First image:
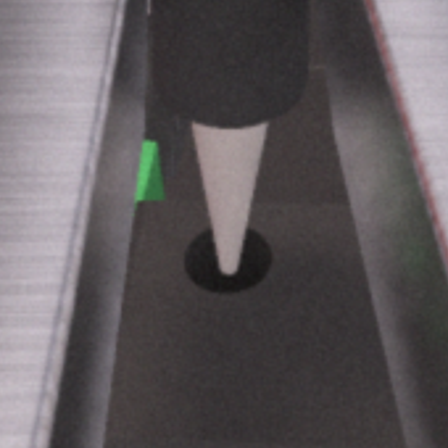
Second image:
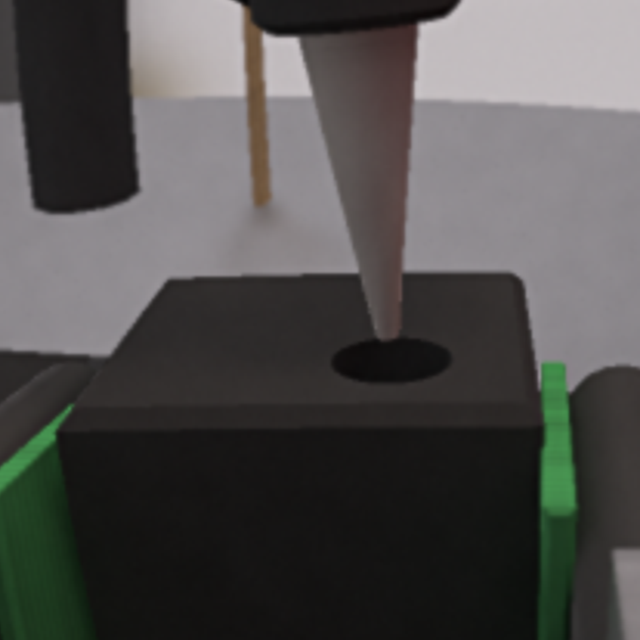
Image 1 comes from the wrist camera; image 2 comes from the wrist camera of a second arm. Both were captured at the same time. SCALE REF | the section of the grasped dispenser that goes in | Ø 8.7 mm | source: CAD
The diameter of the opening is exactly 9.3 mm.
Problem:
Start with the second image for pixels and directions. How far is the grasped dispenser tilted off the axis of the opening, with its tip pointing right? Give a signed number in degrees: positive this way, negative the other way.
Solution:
4
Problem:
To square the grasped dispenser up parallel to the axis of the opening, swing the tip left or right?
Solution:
left
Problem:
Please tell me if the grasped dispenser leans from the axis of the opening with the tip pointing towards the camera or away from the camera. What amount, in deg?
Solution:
0°
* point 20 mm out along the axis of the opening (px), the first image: (214, 108)
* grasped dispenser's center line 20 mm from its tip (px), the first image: (229, 114)
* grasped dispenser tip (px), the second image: (388, 335)
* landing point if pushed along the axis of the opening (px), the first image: (229, 274)
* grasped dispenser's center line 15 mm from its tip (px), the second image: (368, 144)
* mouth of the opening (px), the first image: (227, 258)
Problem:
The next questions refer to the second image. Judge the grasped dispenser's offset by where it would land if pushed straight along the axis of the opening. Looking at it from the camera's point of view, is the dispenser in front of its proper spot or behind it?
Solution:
behind
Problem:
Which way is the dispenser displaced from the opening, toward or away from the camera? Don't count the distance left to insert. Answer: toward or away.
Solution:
away
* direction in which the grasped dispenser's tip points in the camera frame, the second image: [0.05, 0.87, 0.50]
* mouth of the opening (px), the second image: (391, 359)
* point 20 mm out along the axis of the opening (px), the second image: (385, 94)
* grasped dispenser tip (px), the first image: (228, 267)
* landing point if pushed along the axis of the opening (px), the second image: (388, 348)
